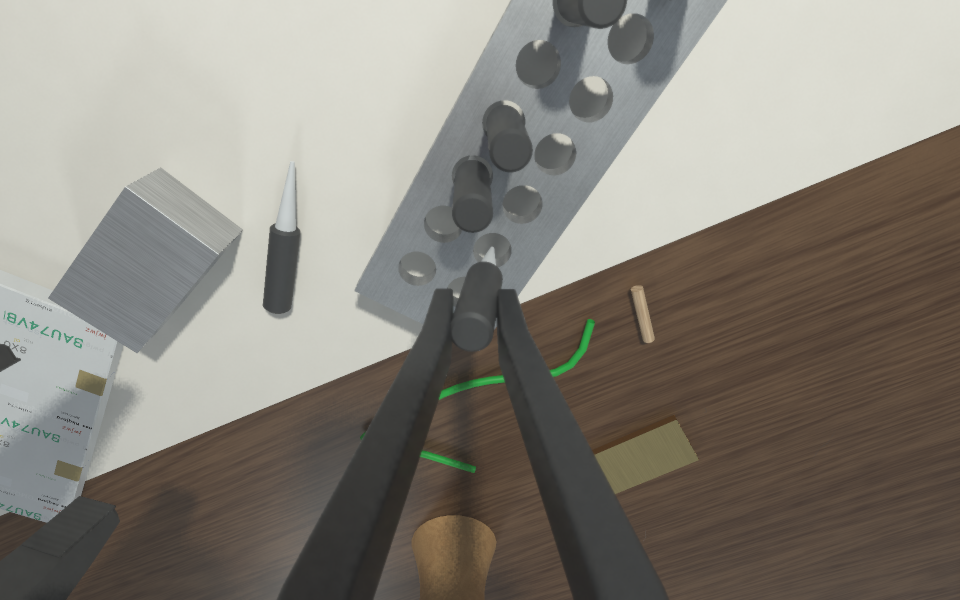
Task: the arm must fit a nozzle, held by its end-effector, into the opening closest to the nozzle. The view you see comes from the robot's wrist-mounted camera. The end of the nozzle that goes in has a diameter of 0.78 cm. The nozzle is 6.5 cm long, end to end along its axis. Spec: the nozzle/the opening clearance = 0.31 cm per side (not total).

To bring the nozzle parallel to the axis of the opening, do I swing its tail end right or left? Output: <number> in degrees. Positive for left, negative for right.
-6
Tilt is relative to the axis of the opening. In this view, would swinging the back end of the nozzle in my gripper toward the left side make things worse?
Yes
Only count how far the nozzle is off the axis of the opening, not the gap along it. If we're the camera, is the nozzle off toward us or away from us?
toward us
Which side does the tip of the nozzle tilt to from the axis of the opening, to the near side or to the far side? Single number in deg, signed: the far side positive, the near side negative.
+4
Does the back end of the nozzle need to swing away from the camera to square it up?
Yes
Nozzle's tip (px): (492, 248)
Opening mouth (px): (492, 250)
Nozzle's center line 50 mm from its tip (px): (476, 309)
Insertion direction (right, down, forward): [-0.01, -0.48, 0.88]
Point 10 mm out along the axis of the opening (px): (493, 262)
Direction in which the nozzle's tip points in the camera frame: [0.11, -0.42, 0.90]
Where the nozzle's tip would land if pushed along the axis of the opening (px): (492, 248)
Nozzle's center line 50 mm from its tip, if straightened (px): (497, 319)
